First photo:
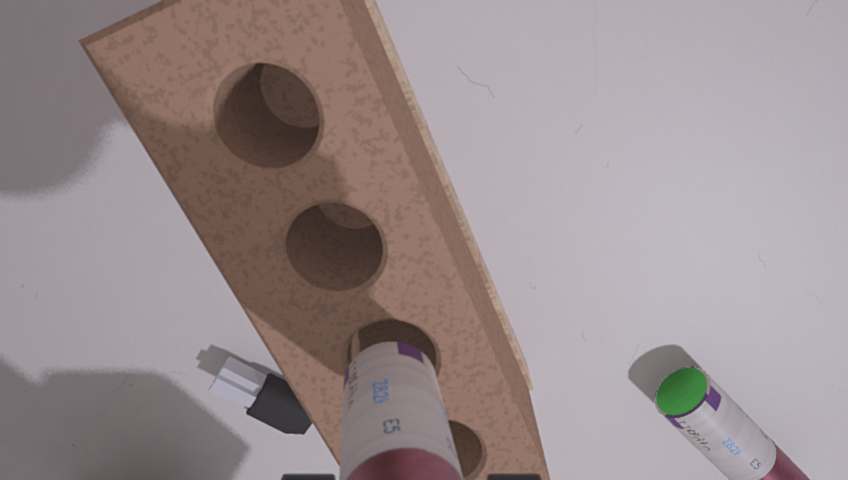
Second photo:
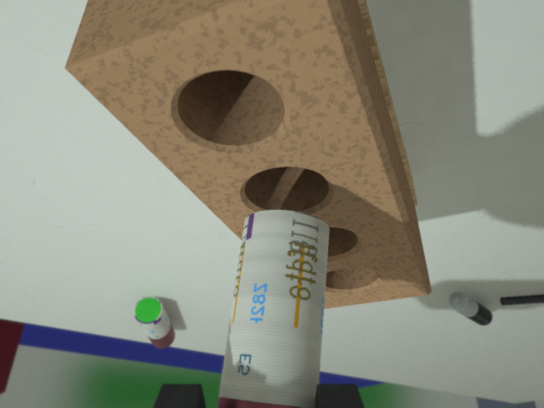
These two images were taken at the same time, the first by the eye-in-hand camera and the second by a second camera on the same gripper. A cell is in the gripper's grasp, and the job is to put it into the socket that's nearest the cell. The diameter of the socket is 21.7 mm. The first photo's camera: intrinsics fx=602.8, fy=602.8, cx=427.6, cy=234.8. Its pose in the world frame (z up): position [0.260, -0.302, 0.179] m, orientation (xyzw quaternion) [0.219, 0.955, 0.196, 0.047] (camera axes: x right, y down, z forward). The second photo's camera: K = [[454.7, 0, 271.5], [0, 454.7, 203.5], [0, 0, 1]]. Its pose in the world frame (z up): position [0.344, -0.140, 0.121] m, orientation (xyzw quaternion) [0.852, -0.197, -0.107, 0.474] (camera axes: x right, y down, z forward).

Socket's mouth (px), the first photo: [391, 361]
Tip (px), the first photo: [390, 383]
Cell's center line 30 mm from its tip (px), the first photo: [398, 465]
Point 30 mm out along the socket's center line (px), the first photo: [382, 451]
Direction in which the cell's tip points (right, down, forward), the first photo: [-0.11, -0.25, 0.96]
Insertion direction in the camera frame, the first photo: [0.00, -0.39, 0.92]
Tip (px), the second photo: [286, 225]
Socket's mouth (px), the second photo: [286, 194]
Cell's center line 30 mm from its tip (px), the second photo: [273, 351]
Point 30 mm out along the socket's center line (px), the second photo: [289, 308]
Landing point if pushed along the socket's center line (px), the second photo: [286, 194]
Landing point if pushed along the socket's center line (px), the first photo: [392, 360]
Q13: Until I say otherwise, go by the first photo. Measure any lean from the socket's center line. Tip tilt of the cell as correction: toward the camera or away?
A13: As correction, the tip should be tilted 9° toward the camera.
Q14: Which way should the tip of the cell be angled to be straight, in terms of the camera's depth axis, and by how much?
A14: Toward the camera, 9°
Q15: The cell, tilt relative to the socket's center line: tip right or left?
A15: Left
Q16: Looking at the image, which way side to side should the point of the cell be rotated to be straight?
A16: Right
